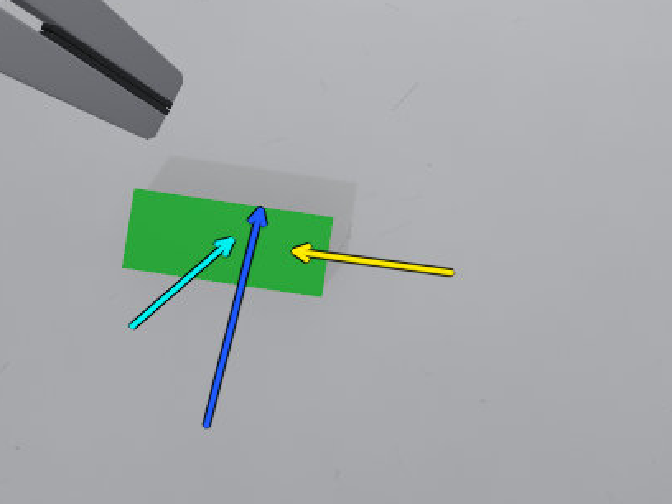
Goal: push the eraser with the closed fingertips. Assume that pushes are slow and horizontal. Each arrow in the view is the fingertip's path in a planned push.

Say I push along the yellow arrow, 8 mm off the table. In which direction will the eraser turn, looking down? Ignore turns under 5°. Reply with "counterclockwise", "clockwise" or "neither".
neither

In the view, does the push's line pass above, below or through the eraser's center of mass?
Through it

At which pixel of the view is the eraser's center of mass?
(229, 243)

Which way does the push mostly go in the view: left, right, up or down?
left

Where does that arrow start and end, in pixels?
From (451, 272) to (294, 251)
